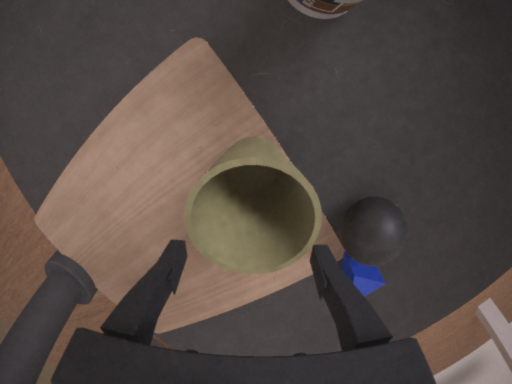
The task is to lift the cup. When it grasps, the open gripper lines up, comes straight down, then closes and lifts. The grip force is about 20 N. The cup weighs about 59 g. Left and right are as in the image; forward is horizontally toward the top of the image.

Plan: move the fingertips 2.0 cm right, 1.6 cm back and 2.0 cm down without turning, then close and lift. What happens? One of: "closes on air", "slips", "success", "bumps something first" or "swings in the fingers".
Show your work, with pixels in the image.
Open fingertips: (225, 249) and (330, 250)
Their height above the table: 7.1 cm
Way in: a finger hits the cup at (221, 264).
Answer: bumps something first

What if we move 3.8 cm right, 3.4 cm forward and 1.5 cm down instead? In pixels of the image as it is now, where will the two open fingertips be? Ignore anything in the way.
(252, 182) and (372, 188)

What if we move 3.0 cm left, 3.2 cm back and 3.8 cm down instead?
(168, 248) and (258, 253)

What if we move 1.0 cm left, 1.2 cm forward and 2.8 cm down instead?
(179, 206) and (289, 210)

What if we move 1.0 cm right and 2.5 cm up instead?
(194, 281) and (339, 283)
